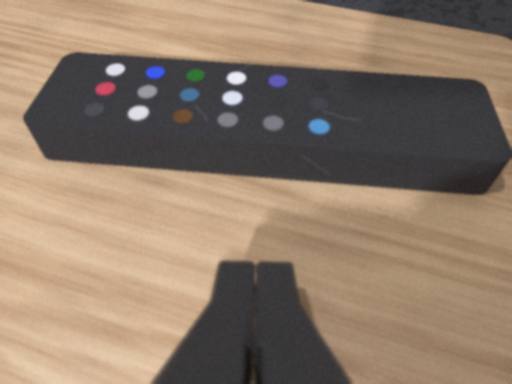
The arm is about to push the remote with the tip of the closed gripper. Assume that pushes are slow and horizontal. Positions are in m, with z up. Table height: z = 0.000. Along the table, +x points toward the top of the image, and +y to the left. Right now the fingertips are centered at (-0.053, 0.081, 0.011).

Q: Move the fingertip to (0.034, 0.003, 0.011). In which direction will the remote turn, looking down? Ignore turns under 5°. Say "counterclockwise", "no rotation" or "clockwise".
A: counterclockwise

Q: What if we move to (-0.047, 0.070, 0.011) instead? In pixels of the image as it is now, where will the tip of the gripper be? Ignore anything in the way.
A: (294, 269)

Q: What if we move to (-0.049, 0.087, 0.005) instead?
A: (236, 283)
